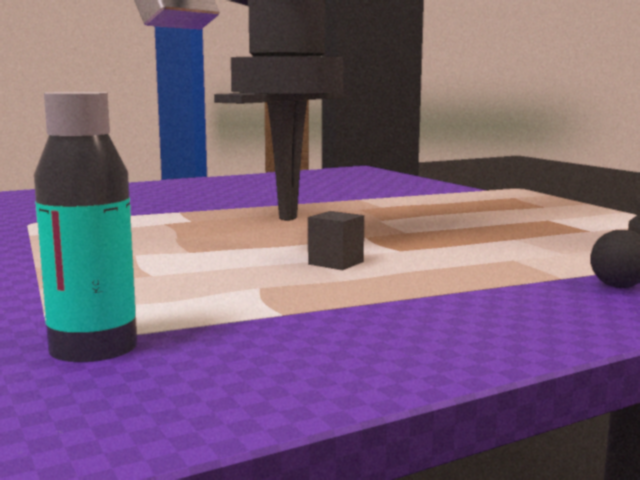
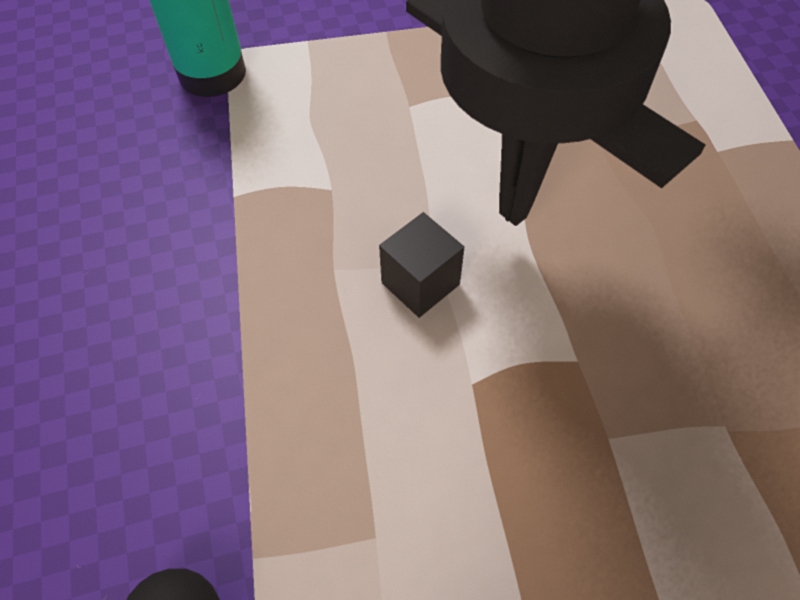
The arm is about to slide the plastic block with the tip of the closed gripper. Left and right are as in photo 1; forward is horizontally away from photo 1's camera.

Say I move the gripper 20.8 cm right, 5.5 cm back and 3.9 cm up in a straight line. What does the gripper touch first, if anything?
Nothing
